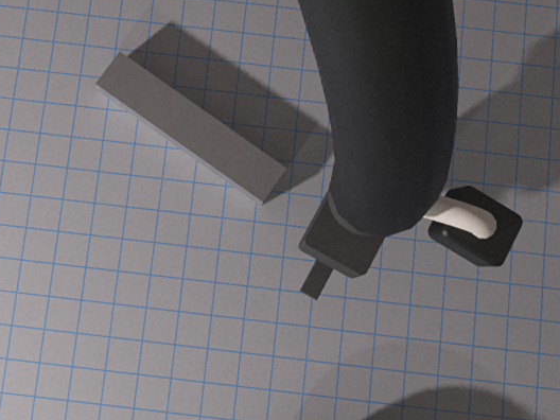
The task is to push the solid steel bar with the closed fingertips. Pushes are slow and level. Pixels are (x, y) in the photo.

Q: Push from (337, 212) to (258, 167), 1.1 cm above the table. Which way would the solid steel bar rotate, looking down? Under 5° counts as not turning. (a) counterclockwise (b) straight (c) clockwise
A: b

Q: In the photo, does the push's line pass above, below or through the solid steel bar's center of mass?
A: Through it

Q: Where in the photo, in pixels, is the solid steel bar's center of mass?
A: (190, 128)

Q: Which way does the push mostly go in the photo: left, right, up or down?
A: left
